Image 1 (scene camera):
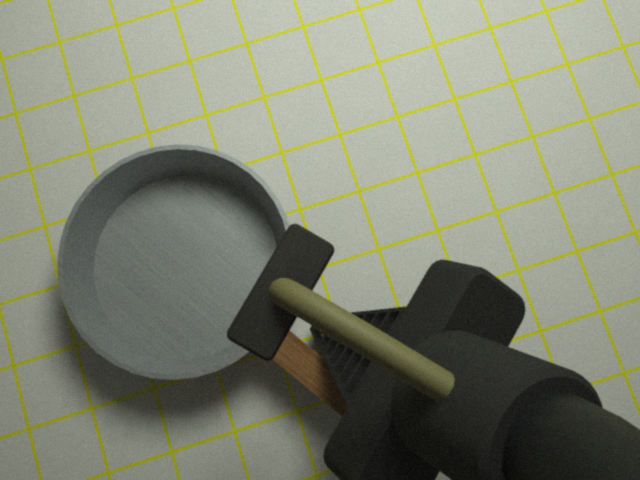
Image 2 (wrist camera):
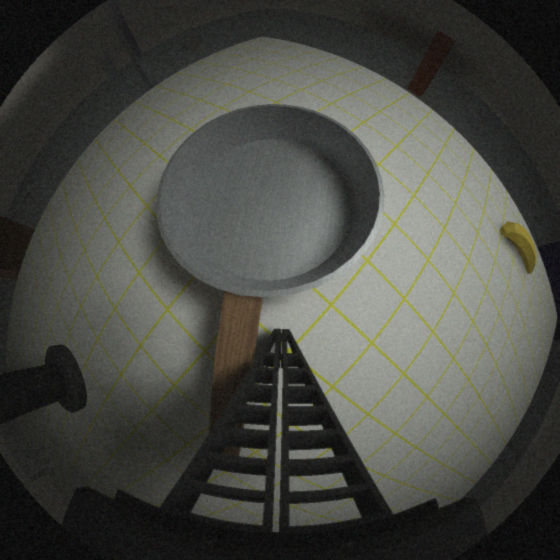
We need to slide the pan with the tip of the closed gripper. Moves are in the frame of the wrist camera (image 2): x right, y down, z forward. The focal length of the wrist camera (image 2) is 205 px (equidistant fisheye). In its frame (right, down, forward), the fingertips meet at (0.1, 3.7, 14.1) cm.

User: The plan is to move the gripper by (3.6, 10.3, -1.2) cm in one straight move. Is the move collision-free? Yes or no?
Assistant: Yes

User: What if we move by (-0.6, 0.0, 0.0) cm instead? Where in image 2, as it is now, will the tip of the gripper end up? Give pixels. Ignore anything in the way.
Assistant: (273, 332)
